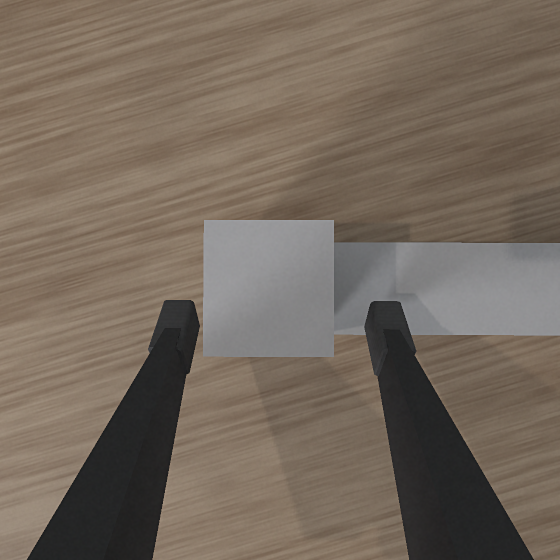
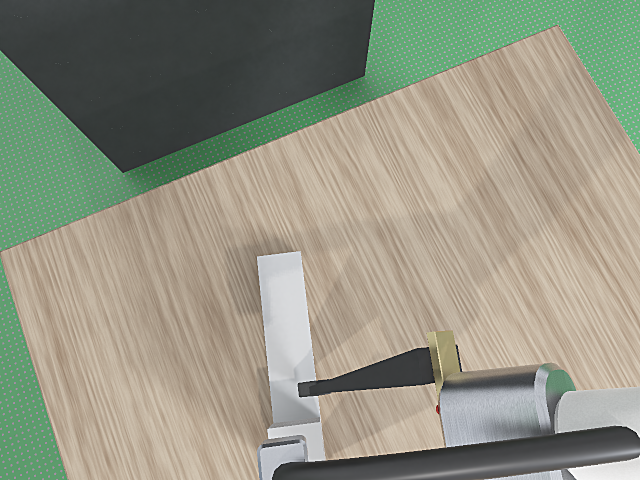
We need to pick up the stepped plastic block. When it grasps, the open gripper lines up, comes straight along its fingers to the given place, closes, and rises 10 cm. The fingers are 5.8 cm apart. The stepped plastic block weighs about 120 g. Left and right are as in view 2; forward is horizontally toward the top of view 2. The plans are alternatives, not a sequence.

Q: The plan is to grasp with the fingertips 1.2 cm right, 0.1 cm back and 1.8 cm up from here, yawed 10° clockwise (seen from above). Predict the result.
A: It slips out as the fingers close.

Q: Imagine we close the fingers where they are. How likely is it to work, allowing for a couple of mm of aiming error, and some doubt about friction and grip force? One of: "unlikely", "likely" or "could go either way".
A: likely

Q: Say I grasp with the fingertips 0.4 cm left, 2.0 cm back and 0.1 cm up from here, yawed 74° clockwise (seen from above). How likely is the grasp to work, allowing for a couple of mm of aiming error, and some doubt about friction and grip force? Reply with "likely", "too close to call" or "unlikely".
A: too close to call

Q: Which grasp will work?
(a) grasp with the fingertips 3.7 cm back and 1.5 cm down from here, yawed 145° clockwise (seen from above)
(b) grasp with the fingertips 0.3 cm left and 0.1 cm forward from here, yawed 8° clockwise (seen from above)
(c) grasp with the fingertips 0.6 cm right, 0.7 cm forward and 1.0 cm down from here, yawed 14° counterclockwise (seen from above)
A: (b)

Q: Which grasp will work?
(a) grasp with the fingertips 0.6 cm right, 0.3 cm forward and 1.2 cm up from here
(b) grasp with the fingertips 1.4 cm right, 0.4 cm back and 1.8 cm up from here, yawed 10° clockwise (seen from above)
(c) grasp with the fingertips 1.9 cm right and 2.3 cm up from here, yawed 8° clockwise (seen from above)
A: (a)

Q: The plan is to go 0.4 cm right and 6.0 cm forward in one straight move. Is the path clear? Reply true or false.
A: false

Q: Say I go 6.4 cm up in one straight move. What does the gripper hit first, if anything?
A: Nothing

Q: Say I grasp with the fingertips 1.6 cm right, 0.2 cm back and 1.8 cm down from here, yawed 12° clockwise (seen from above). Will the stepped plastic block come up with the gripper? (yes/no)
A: no

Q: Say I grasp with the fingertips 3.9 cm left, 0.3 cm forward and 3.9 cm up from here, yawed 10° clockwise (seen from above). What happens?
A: The fingers miss it, and close on air.

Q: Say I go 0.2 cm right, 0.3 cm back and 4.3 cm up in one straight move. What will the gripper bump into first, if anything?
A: Nothing

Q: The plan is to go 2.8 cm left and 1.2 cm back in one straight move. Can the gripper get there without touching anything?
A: Yes.
